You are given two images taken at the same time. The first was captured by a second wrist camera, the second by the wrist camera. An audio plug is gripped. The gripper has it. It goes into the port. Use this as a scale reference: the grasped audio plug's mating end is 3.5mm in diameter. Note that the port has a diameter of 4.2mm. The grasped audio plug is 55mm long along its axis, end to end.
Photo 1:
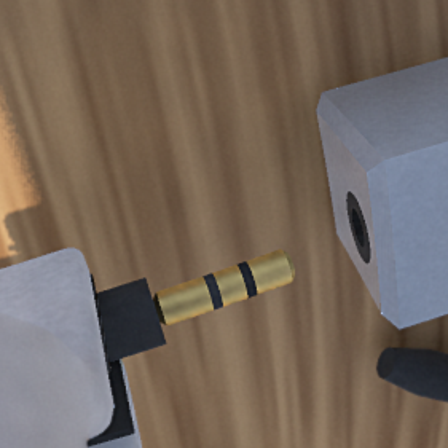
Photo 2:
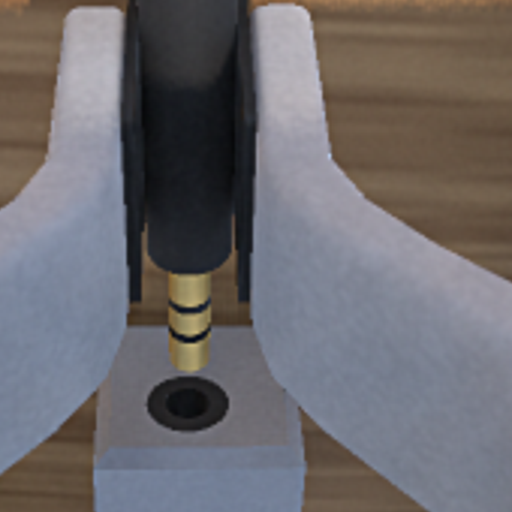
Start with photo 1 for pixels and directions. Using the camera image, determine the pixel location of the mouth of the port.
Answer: (358, 227)
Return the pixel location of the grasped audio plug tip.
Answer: (290, 263)
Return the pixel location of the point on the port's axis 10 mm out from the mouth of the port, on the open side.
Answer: (266, 253)
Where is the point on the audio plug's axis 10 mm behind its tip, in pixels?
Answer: (195, 297)
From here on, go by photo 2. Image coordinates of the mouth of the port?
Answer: (187, 403)
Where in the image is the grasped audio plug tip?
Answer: (189, 360)
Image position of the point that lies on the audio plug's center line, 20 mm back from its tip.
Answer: (189, 189)
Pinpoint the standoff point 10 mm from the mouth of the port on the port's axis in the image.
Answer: (188, 321)
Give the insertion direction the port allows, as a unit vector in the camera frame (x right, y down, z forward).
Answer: [0.02, 0.89, 0.45]
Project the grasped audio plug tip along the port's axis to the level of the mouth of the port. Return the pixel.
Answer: (188, 426)
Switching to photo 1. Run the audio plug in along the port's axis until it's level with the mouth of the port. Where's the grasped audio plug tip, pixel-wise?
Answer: (367, 241)
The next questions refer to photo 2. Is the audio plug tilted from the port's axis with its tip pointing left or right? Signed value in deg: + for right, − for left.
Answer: 0.3
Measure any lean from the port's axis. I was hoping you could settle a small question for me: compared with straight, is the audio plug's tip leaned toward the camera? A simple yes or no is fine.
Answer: No
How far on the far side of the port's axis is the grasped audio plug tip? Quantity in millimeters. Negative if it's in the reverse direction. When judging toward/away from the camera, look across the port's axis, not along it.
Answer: -3
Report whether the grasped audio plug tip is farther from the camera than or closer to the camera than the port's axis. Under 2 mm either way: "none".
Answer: closer
